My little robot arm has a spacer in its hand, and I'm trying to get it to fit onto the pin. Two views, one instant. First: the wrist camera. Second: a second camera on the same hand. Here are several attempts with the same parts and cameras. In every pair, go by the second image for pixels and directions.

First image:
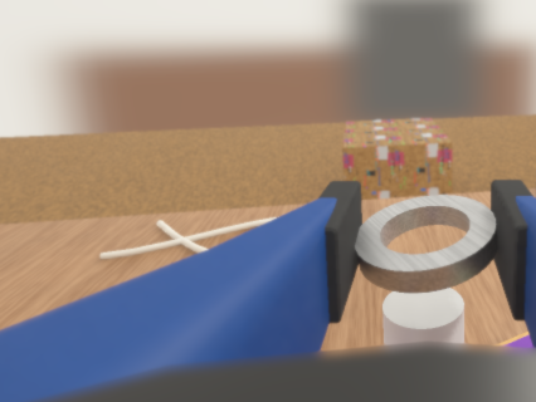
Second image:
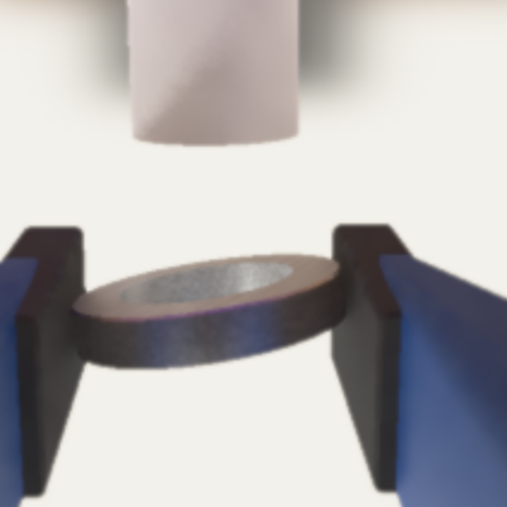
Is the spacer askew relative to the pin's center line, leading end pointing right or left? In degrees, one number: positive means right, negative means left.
-7
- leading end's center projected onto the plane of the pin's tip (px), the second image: (202, 139)

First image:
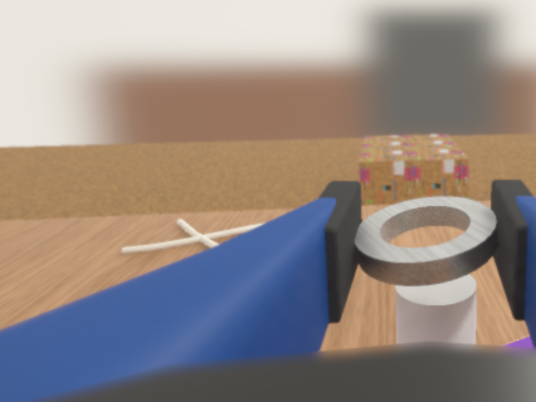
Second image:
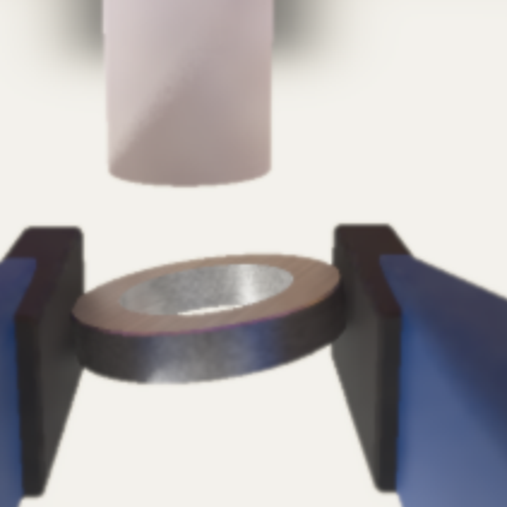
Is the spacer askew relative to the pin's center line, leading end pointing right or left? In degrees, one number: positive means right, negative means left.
-7
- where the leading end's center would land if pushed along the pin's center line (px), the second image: (205, 180)

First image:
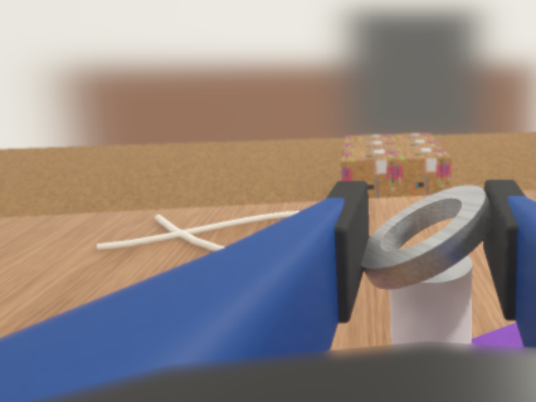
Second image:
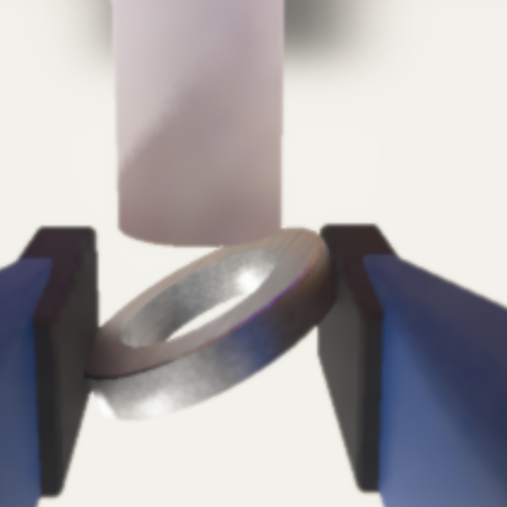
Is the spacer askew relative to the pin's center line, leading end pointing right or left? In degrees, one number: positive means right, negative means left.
-27
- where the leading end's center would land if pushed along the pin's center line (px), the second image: (198, 236)

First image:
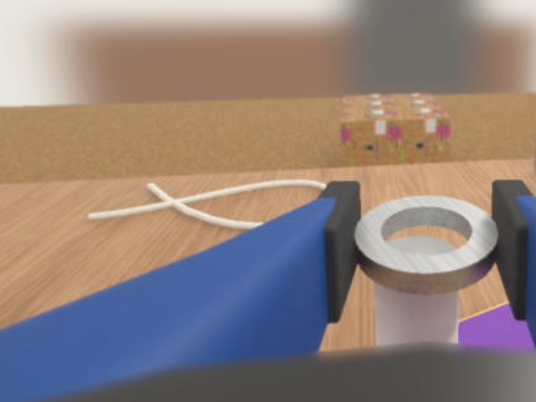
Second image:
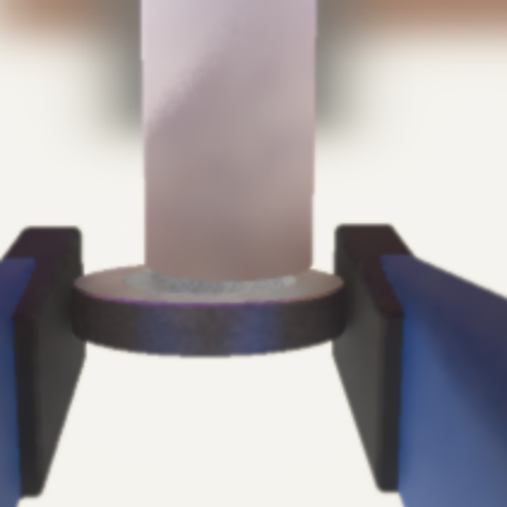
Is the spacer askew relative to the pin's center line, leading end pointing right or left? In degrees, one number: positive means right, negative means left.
0
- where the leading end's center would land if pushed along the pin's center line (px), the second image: (209, 262)

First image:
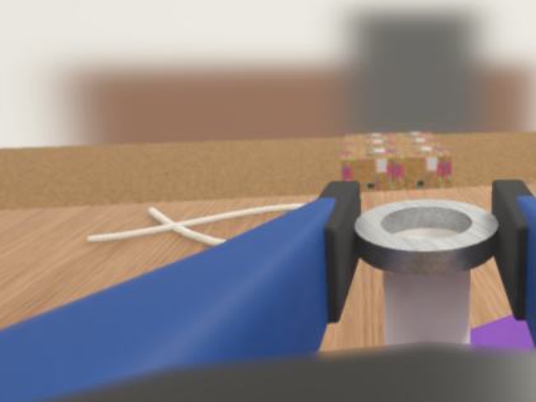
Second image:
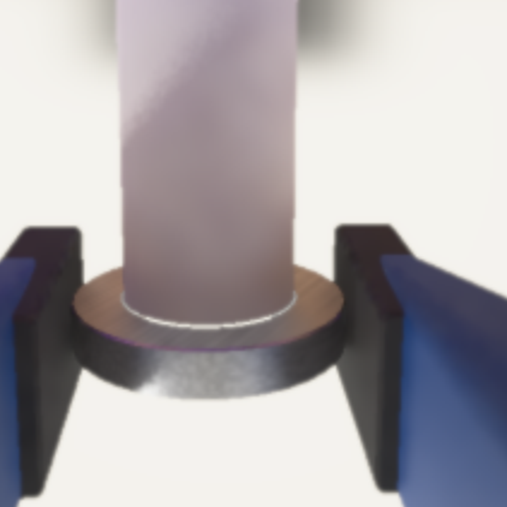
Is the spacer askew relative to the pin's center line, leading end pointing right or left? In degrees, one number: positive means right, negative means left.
0
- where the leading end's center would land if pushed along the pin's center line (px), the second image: (208, 293)
